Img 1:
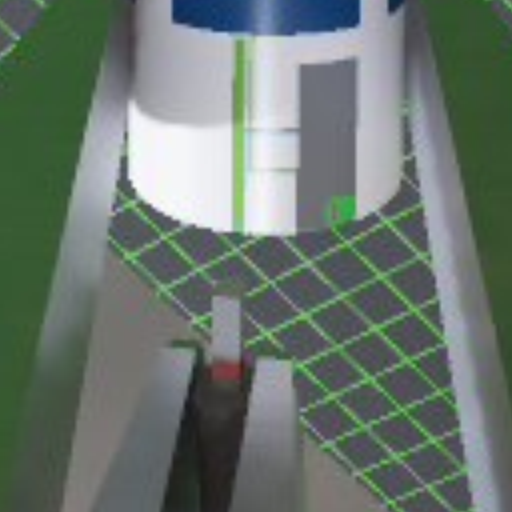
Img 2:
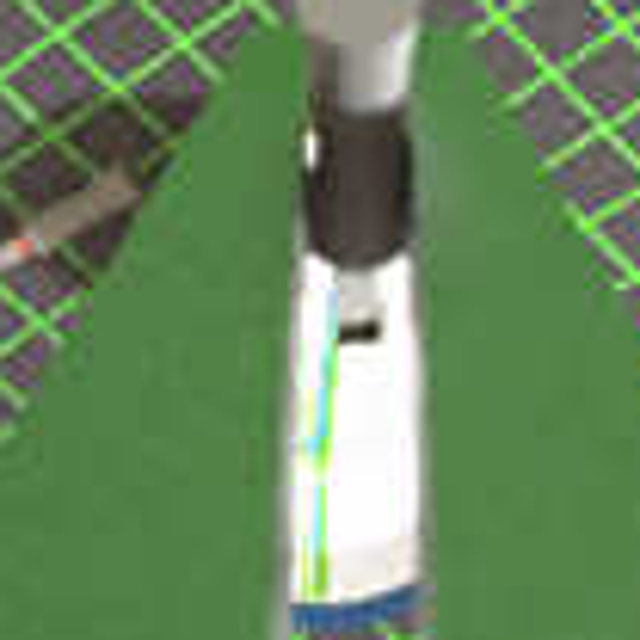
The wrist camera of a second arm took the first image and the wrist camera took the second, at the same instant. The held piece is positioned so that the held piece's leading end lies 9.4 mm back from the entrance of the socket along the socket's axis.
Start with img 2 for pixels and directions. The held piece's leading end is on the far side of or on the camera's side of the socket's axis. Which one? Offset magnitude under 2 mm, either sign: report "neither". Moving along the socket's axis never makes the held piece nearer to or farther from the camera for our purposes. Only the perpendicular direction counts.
Camera's side

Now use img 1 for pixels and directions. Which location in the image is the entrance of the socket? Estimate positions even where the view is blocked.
(236, 179)

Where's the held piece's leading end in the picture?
(229, 287)

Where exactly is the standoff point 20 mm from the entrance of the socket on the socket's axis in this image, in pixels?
(234, 369)

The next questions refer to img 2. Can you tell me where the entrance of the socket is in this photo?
(360, 314)

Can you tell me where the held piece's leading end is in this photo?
(357, 296)

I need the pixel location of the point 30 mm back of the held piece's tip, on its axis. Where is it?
(359, 23)

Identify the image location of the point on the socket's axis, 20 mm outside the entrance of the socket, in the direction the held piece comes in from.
(361, 153)

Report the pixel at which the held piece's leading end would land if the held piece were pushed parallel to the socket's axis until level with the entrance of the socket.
(356, 367)

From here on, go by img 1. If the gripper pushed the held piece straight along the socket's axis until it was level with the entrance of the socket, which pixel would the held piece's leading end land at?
(230, 196)

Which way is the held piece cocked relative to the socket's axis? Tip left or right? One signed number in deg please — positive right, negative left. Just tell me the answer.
0
